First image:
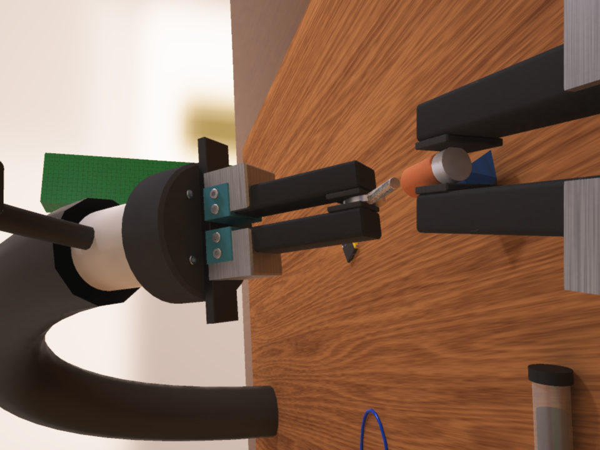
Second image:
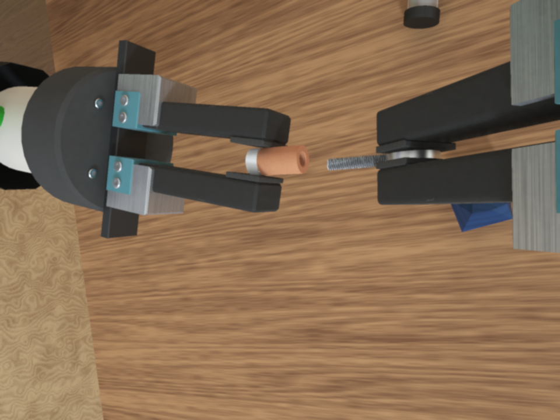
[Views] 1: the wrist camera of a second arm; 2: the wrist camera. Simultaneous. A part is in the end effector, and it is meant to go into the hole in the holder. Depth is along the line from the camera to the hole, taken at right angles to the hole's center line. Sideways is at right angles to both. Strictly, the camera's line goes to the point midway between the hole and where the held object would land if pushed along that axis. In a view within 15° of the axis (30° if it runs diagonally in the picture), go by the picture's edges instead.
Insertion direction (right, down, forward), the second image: [-0.87, 0.00, 0.49]
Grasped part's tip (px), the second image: [328, 164]
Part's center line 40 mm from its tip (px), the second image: [437, 156]
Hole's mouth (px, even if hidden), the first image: [414, 182]
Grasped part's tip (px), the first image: [394, 182]
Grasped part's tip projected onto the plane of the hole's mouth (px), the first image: [411, 175]
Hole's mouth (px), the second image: [302, 159]
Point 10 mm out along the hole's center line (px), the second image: [325, 157]
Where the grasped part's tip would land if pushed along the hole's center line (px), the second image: [302, 165]
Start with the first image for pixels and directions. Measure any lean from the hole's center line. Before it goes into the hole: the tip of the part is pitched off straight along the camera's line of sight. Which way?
Toward the lens
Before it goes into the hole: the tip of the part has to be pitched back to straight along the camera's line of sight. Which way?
Away from the lens
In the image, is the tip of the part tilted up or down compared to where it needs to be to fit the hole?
up
